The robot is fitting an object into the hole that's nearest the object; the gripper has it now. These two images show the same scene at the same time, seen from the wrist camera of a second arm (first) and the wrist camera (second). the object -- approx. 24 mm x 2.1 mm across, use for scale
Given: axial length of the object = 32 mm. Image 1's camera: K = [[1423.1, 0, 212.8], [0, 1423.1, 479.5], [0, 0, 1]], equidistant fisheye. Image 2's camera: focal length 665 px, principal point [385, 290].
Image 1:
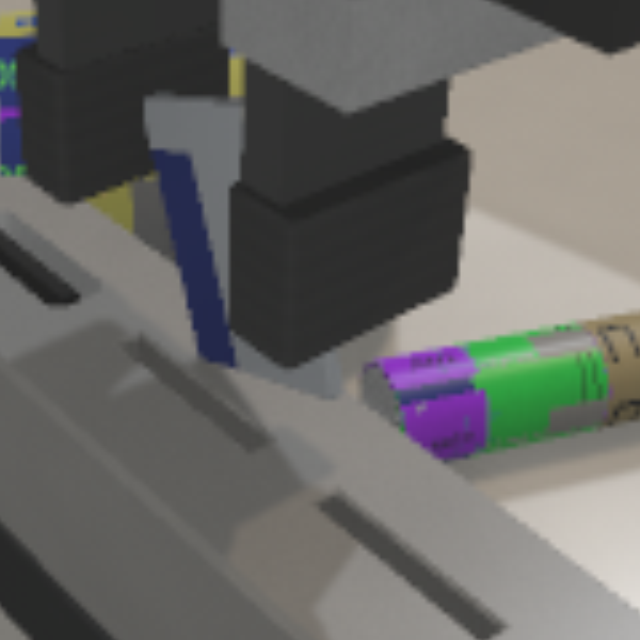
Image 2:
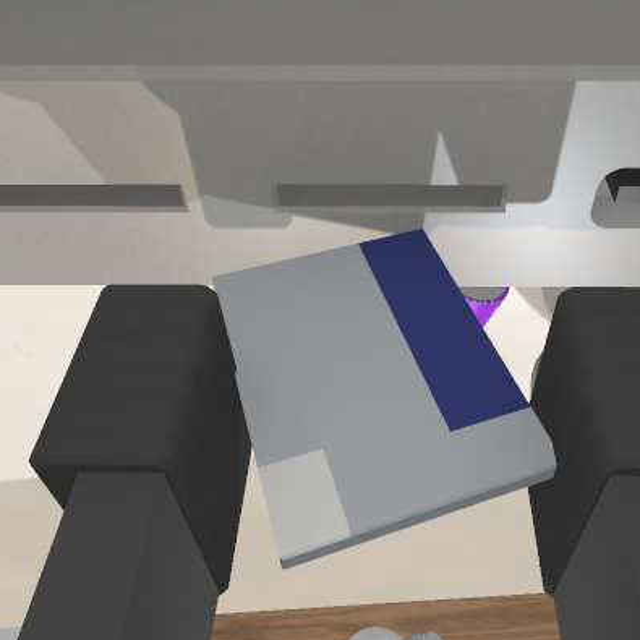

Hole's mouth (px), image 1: [192, 388]
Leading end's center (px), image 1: [268, 375]
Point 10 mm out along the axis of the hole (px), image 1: [191, 318]
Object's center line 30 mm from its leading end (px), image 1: [213, 117]
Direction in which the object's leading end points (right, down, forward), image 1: [0.21, 0.87, 0.44]
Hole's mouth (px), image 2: [389, 198]
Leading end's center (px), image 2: [321, 257]
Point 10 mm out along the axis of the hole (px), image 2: [389, 260]
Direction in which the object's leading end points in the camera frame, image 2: [-0.33, -0.67, 0.66]
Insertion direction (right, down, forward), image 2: [0.01, -0.71, 0.70]
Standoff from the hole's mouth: 4 mm
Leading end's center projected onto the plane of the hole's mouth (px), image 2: [323, 233]
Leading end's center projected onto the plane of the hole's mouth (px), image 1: [267, 404]
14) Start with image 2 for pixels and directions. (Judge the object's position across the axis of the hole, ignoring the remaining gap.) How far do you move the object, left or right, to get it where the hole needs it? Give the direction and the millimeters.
7 mm right
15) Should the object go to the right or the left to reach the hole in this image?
The right
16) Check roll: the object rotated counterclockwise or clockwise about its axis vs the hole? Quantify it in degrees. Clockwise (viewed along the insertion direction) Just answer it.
Clockwise, 0.2°
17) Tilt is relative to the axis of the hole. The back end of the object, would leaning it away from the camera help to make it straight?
Yes
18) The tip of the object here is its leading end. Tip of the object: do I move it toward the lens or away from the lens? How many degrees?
Toward the lens, 1.6°
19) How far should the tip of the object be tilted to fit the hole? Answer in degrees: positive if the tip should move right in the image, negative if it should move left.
+19.7°
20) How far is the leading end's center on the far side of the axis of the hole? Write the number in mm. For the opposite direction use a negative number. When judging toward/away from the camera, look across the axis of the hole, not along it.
6
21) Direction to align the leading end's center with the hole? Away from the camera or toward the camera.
Toward
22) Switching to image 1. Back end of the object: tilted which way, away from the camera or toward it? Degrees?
Away from the camera, 15.6°
